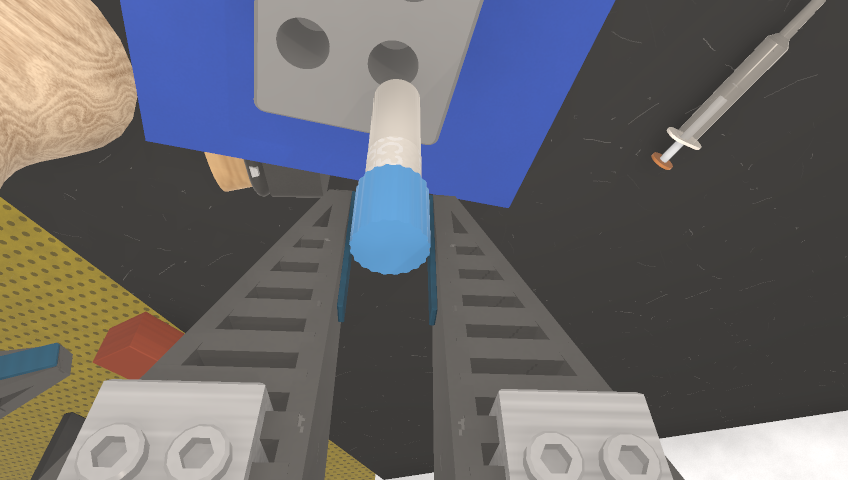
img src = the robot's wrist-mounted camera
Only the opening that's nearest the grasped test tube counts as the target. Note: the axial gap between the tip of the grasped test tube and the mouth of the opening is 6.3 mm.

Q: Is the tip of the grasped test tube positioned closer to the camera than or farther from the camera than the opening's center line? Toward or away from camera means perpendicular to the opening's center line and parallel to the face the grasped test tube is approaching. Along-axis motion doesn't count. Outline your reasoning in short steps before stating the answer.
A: Tip at [397, 98], opening at [393, 65]
Gap along the axis ≈ 6.3 mm
Pushed straight in, it lands at [397, 85]
Its miss has a component of 19.4 px farther from the camera
Scale that way ≈ 3.82 px/mm
Offset = 19.4 / 3.82 = 5.1 mm
Answer: Farther
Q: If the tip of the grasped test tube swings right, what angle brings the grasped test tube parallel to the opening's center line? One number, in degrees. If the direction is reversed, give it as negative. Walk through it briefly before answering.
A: Tip at [397, 98]
30 mm back along its center line: [393, 177]
If it were straight, that would be at [393, 177]
The difference has a component of 0.0 px left
At about 5.1 px/mm, that's 0.0 / 5.1 = 0.0 mm
Its back end leans asin(0.0 / 30) = 0° that way
Answer: 0
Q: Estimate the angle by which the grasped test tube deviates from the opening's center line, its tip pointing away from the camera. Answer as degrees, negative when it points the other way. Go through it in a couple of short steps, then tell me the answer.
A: If it were straight, the grasped test tube would be seen about 30° from end-on
It's seen about 30° from end-on
Its back end leans 30 - 30 = 0°
Answer: 0
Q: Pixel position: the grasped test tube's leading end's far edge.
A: [396, 116]
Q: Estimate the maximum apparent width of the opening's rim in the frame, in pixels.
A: 51
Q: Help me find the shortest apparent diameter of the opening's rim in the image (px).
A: 48
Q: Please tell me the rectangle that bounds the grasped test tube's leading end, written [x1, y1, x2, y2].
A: [376, 79, 417, 116]
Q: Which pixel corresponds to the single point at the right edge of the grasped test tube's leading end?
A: [417, 100]
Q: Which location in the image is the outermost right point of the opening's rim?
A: [418, 67]
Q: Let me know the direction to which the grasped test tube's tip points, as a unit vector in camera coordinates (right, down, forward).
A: [-0.01, -0.72, 0.69]
